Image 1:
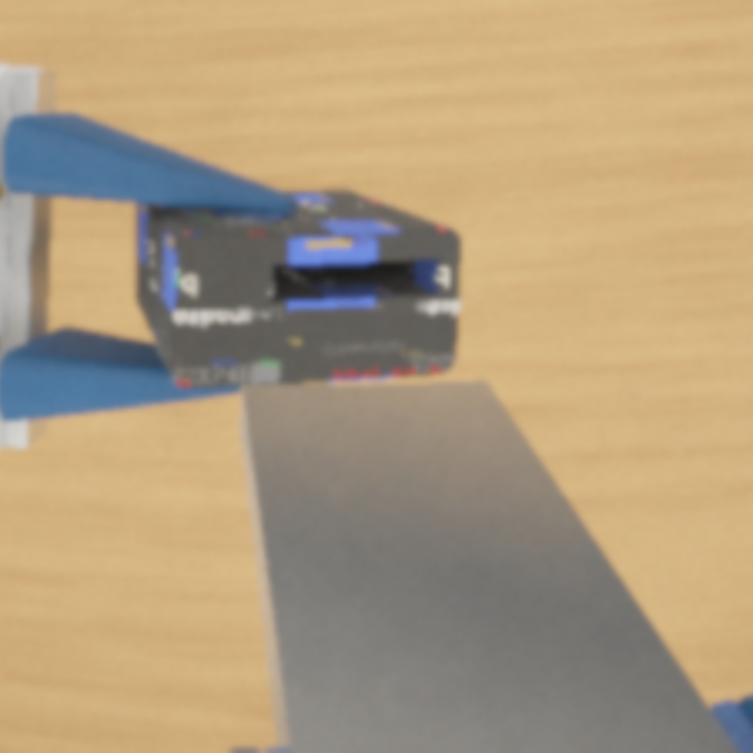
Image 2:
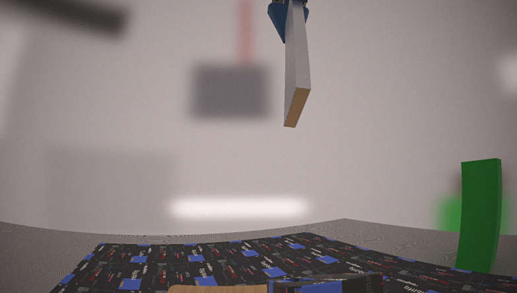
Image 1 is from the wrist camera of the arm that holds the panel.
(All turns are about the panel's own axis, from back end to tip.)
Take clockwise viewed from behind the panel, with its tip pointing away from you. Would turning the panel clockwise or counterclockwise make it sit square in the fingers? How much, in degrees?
0°

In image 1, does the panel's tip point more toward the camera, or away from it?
Away
